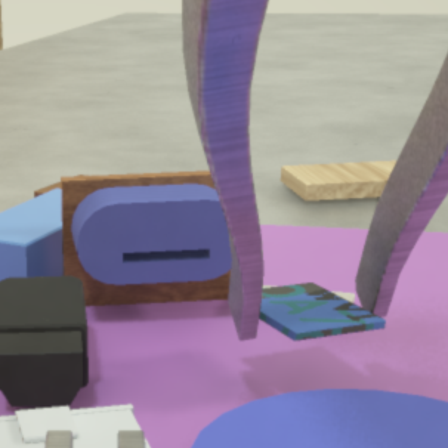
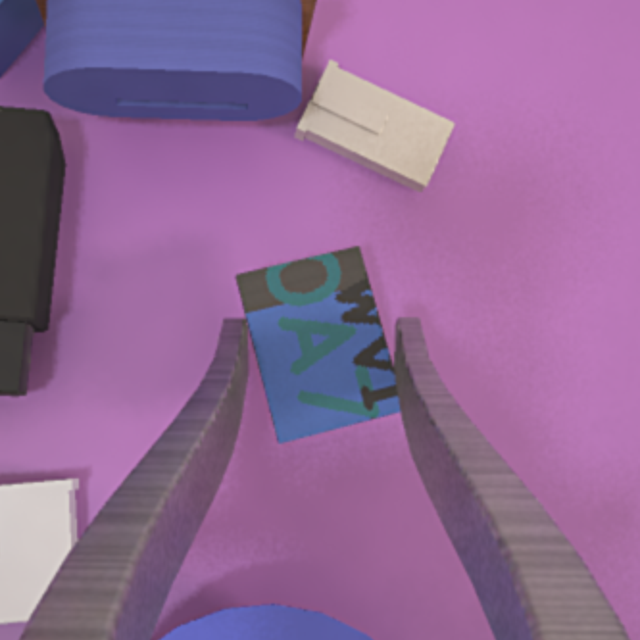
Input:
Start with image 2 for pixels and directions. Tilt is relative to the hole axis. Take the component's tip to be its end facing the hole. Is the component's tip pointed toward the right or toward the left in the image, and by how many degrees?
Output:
Toward the left, 15°
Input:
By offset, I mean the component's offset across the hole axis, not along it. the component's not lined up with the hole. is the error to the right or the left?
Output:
to the right
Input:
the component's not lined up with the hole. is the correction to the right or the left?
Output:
to the left
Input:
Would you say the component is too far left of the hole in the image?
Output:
No
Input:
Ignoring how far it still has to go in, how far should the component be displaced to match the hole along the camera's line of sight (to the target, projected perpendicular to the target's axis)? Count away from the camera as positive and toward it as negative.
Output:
-1.9 mm
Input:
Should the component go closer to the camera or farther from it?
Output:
Closer
